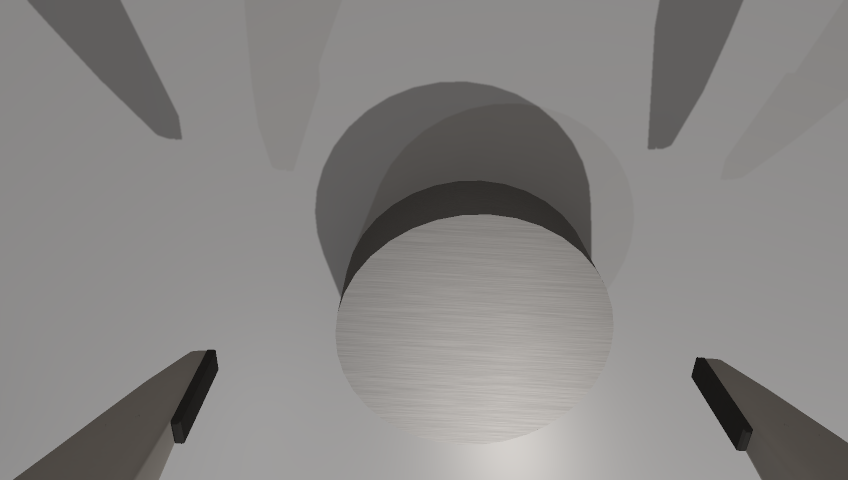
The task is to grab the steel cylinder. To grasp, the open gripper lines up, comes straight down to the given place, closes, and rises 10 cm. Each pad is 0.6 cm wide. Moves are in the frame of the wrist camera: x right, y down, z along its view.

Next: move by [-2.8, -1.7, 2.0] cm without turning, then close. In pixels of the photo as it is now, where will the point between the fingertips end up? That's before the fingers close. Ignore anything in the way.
[342, 278]

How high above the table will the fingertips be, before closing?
1.0 cm

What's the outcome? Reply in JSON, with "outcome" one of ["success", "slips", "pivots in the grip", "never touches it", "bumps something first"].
{"outcome": "bumps something first"}
